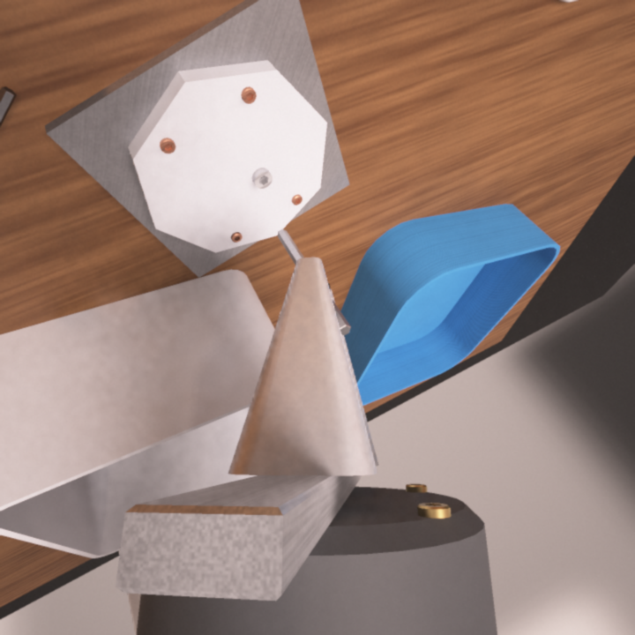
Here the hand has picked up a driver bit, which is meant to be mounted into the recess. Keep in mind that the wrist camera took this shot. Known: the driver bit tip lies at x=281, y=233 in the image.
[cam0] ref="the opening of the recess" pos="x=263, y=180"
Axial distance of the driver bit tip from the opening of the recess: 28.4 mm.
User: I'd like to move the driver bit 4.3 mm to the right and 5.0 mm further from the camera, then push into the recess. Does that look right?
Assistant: No. Swing the driver bit's back end 18° further from the camera, pivoting on its tip. Turn it 3° anticlockwise, as seen from its back end. Then make that move, and slide it straight in.
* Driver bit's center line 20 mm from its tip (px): x=303, y=267
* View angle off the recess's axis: 41°
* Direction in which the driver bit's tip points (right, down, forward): [-0.35, -0.59, 0.72]
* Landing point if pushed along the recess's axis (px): x=246, y=177
